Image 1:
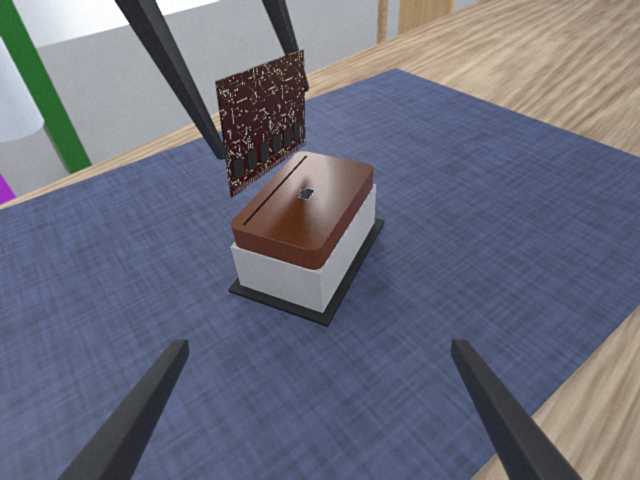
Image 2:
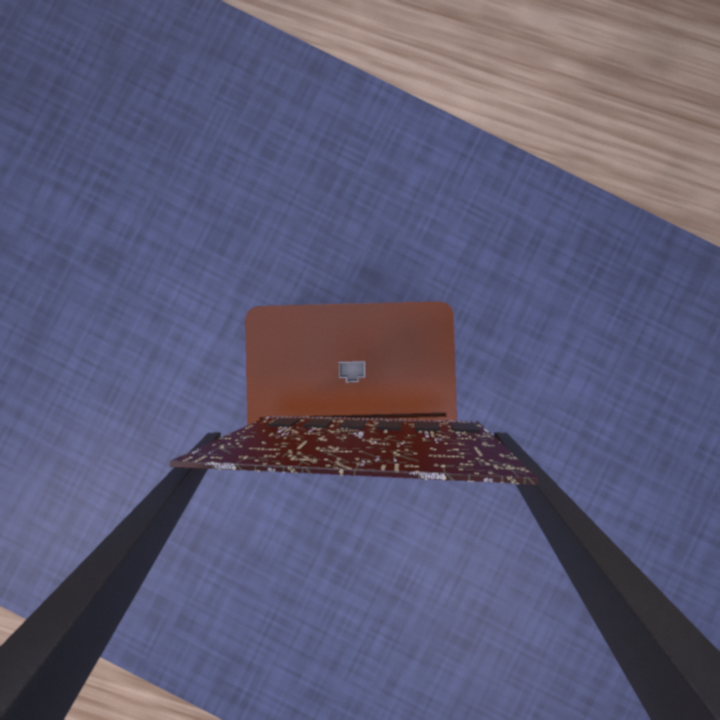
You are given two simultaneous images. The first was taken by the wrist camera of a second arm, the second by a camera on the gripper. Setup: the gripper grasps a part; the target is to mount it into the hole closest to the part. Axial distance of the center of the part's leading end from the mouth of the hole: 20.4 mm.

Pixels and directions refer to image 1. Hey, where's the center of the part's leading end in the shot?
[272, 168]
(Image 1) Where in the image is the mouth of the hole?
[278, 186]
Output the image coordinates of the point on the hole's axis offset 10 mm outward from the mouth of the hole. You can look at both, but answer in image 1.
[276, 175]
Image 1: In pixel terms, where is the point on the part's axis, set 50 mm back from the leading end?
[267, 93]
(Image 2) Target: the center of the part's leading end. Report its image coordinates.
[368, 420]
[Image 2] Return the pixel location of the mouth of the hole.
[353, 417]
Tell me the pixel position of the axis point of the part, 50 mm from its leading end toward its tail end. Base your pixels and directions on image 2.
[350, 452]
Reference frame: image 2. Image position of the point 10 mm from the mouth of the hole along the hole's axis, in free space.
[352, 420]
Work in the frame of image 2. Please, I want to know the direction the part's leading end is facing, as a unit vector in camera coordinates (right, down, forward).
[0.14, 0.01, 0.99]
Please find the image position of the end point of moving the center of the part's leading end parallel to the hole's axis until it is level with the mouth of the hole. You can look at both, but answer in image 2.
[367, 412]
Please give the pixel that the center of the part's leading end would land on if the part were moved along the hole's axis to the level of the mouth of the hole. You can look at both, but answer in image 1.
[276, 192]
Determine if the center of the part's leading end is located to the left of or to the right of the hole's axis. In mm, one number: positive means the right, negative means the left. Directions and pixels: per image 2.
7.1
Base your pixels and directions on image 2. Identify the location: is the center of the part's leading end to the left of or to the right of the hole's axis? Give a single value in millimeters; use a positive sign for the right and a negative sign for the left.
7.1
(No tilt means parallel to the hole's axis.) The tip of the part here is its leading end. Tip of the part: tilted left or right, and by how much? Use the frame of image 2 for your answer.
Right by 8°
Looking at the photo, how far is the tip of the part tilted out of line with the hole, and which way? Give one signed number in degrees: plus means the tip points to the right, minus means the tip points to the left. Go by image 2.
8°
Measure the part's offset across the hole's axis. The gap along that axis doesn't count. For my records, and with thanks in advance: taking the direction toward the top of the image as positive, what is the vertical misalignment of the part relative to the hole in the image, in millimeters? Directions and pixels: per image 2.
+2.4 mm
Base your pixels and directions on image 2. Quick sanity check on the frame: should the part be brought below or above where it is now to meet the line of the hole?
Below
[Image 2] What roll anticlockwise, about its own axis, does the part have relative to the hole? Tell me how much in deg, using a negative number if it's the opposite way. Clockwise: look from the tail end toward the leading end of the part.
-1
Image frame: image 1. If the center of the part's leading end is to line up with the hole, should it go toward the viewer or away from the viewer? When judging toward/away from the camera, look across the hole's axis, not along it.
Away
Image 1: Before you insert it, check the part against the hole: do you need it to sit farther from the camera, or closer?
Farther
